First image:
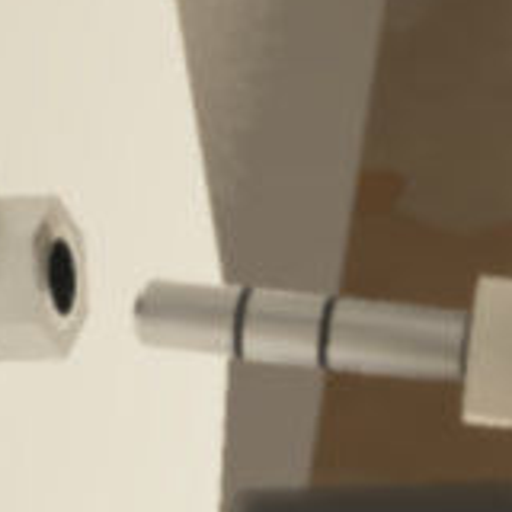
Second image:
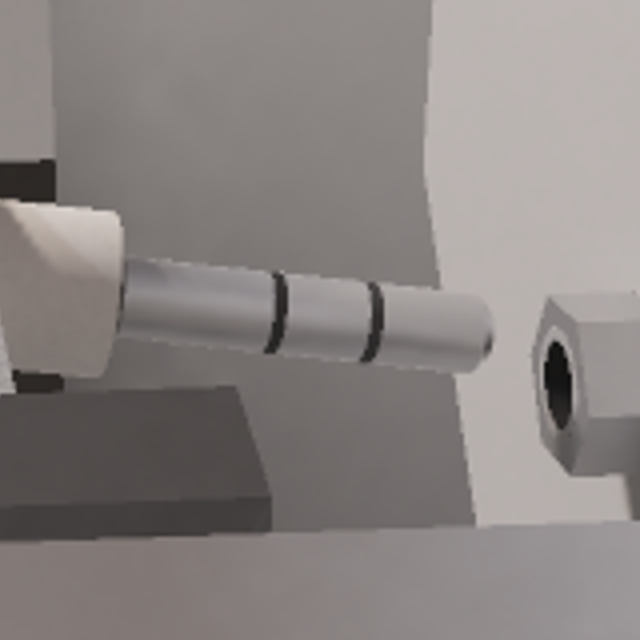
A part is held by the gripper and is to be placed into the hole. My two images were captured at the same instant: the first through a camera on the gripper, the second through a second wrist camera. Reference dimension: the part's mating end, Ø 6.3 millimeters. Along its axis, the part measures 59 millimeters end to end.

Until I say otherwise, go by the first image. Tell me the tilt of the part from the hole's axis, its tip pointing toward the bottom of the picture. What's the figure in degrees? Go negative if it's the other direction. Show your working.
Tip at (139, 311)
30 mm back along its center line: (473, 348)
If it were straight, that would be at (473, 298)
The difference has a component of 50.8 px toward the bottom of the picture
At about 11.14 px/mm, that's 50.8 / 11.14 = 4.6 mm
Its back end leans asin(4.6 / 30) = 9° that way, so its tip points toward the top of the picture
=> -9
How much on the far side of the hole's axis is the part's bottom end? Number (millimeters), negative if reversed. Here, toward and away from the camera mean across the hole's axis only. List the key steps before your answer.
The first image: tip at (139, 311), hole at (61, 277)
The second image: tip at (483, 335), hole at (558, 384)
Let g be the gap along the axis, d the offset away from the first image's camera, and s the offset downward in the first image
s ≈ 3.3 mm
In the first image it looks 6.4 mm out along the axis: 0.94 g + 0.35 d = 6.4
In the second image it looks -4.1 mm across the axis (down is positive): -0.79 d - 0.61 s = -4.1
Solving: g = 5.8 mm, d = 2.6 mm
=> +2.6
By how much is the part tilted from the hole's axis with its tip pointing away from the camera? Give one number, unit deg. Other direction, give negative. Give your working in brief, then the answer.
If it were straight, the part would be seen about 72° from end-on
It's seen about 76° from end-on
Its back end leans 76 - 72 = 4° further from the camera, so its tip points nearer to the camera
=> -4
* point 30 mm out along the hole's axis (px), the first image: (401, 263)
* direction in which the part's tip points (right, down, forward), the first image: [-0.99, -0.11, -0.04]
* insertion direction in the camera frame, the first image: [-1.00, 0.04, 0.02]
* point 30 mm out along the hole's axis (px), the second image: (176, 398)
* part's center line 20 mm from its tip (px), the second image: (232, 308)
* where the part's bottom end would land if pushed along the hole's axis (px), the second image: (559, 332)
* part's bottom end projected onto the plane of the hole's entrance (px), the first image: (74, 314)
